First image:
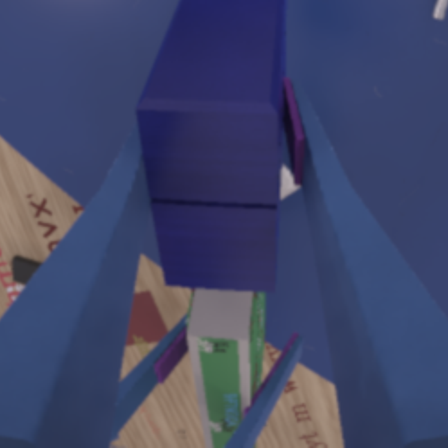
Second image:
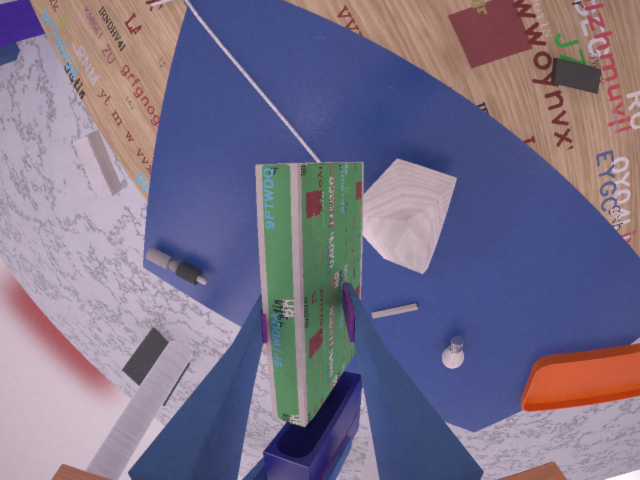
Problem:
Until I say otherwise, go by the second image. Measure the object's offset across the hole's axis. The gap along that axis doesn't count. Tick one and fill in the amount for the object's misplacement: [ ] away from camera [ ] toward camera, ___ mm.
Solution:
Toward camera, 2.1 mm
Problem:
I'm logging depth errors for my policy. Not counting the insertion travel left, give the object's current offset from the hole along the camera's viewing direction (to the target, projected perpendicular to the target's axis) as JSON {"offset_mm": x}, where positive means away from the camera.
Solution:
{"offset_mm": -2.1}
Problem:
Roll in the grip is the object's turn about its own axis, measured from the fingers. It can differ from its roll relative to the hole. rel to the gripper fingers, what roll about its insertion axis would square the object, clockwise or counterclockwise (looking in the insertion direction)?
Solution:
counterclockwise
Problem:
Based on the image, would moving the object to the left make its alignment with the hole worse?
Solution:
No
